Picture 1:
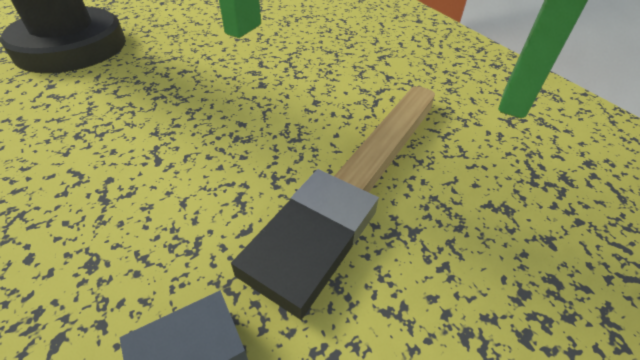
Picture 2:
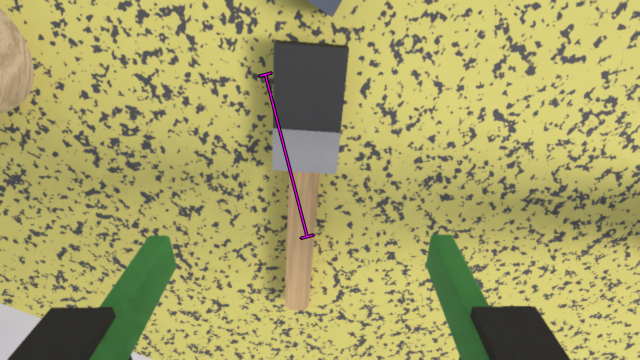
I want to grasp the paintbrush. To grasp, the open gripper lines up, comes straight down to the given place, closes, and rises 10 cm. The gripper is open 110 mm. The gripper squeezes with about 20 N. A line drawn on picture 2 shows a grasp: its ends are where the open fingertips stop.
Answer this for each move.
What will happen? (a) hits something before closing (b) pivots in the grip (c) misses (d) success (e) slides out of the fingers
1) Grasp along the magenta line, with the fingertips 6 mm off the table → a
